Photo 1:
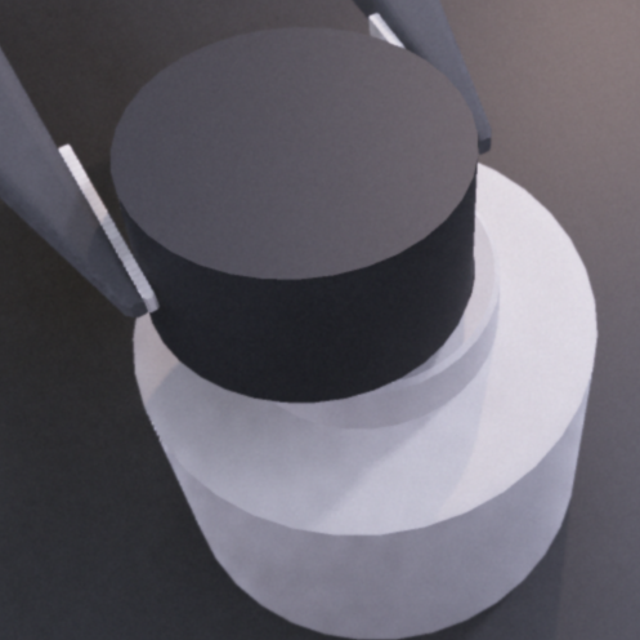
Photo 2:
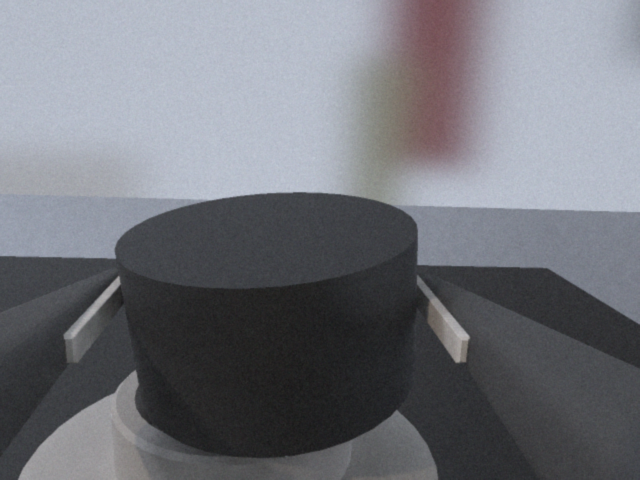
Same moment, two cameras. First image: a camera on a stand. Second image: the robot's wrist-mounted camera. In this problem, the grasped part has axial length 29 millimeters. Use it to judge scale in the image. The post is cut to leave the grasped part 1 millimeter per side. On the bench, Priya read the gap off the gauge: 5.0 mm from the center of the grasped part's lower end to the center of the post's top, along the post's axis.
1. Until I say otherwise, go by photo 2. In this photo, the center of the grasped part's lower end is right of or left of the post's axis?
Right
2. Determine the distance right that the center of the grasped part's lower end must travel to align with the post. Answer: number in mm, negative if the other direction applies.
-8
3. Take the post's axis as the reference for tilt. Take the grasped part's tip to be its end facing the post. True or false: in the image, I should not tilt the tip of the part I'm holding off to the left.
False
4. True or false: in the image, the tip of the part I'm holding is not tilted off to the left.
True
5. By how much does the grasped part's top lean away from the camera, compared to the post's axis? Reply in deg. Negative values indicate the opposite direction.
-5
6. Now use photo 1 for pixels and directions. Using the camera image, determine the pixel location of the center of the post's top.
(360, 269)
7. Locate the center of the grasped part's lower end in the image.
(310, 271)
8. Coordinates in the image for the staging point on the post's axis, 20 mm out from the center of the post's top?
(351, 196)
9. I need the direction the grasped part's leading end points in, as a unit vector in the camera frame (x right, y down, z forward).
[-0.04, 0.62, 0.78]
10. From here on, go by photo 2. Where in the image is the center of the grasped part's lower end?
(279, 365)
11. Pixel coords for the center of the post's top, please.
(236, 386)
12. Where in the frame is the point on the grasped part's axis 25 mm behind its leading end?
(270, 246)
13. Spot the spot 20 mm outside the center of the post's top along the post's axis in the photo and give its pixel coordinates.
(236, 292)
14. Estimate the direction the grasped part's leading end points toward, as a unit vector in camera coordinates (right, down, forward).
[0.04, 0.94, 0.33]
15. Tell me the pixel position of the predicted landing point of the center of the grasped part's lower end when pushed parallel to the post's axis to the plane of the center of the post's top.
(279, 388)
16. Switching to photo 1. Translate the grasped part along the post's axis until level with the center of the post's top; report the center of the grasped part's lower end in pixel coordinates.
(313, 288)
